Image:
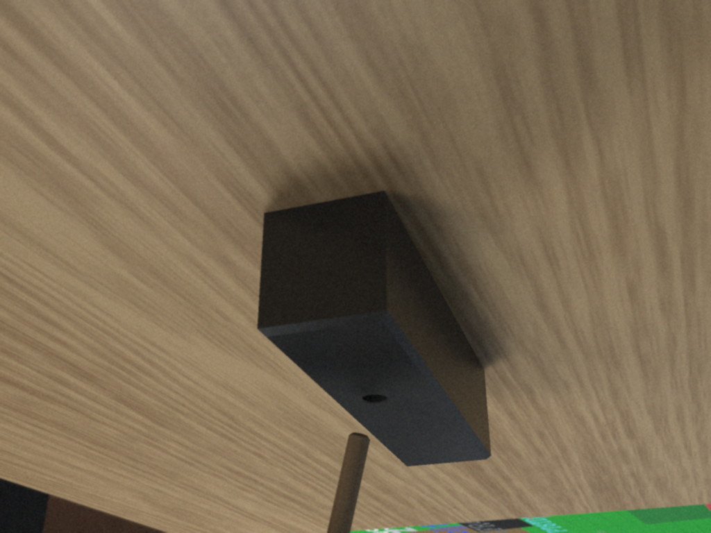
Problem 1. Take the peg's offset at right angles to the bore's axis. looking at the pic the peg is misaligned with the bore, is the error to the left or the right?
to the left
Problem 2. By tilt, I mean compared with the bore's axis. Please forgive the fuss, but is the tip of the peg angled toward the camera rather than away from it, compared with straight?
Yes
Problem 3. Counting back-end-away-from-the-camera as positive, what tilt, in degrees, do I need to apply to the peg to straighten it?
-8 degrees
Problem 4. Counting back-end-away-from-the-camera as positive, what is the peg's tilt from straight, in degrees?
8 degrees
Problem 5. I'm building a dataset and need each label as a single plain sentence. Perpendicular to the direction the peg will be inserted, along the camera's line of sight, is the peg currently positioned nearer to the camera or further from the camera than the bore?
It is positioned nearer to the camera.
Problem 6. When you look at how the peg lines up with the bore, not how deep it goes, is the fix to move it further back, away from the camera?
Yes
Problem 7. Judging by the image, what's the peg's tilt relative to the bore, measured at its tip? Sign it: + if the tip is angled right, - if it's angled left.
13°
